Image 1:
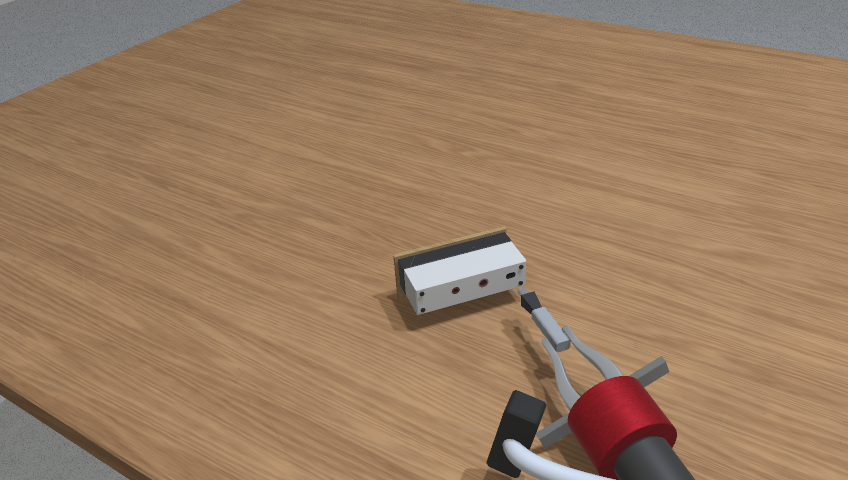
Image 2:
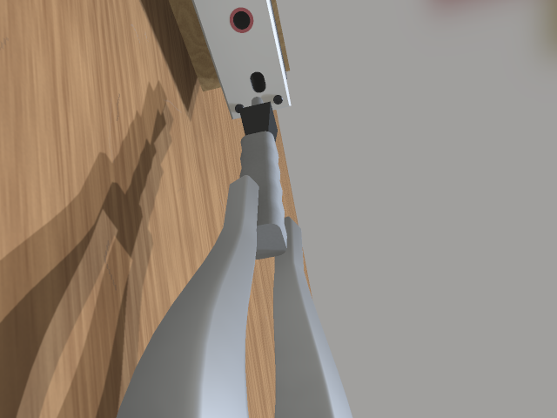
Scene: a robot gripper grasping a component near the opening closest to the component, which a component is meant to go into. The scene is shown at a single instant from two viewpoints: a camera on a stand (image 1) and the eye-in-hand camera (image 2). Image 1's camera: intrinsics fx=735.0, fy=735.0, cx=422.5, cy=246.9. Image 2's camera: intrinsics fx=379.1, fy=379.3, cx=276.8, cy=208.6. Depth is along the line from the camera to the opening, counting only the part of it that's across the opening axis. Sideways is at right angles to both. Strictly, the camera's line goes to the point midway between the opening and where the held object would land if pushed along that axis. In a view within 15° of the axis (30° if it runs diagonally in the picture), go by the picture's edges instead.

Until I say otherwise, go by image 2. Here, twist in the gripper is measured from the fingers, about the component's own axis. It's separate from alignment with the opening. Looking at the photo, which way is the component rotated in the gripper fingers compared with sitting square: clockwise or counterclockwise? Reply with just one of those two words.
clockwise
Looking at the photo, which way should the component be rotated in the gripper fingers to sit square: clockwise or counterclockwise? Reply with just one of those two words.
counterclockwise
